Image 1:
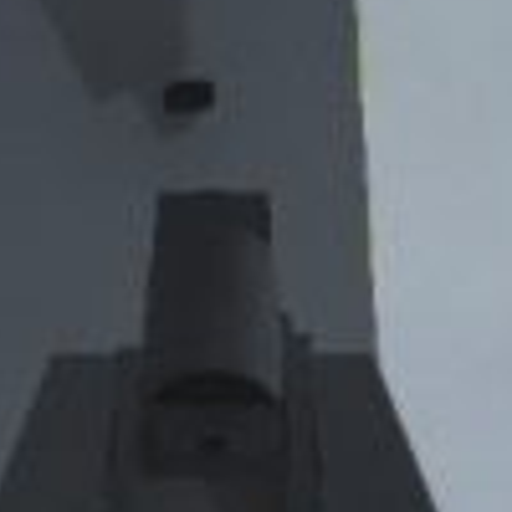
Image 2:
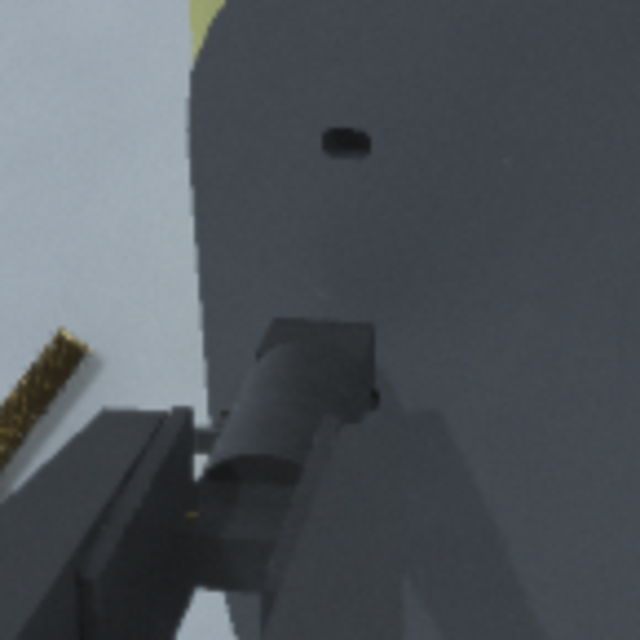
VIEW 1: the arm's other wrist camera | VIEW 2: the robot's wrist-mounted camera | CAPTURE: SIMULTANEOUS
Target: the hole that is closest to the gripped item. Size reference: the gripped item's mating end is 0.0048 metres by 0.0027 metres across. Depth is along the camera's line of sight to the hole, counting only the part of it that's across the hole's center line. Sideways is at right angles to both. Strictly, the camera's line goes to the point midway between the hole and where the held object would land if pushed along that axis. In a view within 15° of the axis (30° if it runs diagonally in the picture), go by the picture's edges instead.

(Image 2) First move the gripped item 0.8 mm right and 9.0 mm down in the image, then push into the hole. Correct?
No. Swing the gripped item's tail end 11 degrees left, pivoting on its tip. Turn it 3 degrees counterclockwise, as seen from its tail end. Then make that move, and slide it straight in.
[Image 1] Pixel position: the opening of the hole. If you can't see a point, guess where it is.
(189, 96)
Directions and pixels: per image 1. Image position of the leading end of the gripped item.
(213, 203)
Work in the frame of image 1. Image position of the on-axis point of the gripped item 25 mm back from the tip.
(213, 315)
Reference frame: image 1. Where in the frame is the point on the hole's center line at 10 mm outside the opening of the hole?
(208, 128)
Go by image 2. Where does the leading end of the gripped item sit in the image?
(331, 333)
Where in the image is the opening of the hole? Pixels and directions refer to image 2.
(356, 397)
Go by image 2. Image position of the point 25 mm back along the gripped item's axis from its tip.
(297, 418)
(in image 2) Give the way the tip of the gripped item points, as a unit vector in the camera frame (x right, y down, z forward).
[0.01, -0.40, 0.92]
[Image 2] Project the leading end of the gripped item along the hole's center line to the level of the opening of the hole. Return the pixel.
(345, 319)
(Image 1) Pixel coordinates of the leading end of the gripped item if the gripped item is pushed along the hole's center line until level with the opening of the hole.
(203, 186)
